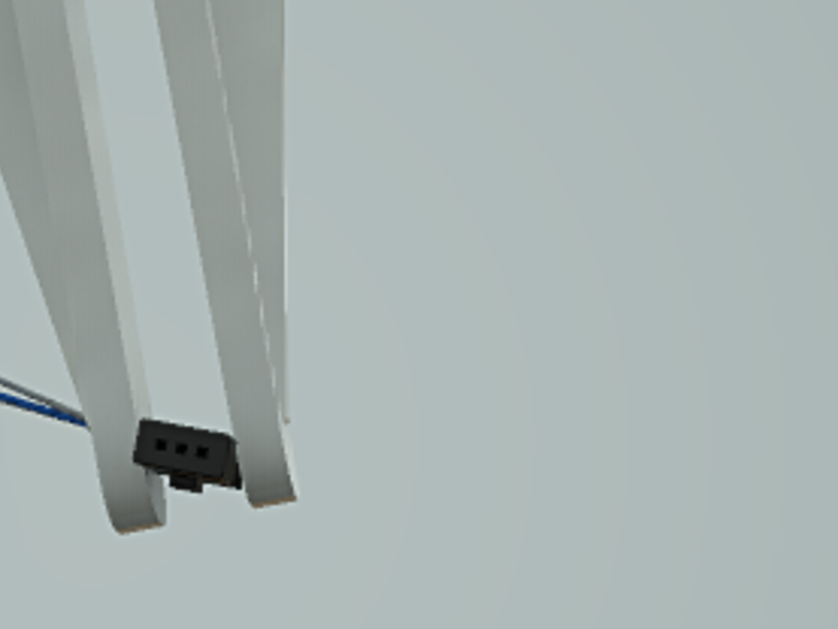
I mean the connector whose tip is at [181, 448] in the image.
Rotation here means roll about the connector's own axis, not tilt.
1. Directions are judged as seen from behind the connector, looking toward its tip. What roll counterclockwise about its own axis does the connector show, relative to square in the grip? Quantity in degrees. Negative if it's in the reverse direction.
22

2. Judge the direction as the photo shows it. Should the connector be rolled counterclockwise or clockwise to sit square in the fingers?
counterclockwise

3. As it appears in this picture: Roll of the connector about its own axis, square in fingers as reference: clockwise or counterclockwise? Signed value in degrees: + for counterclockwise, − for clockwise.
-22
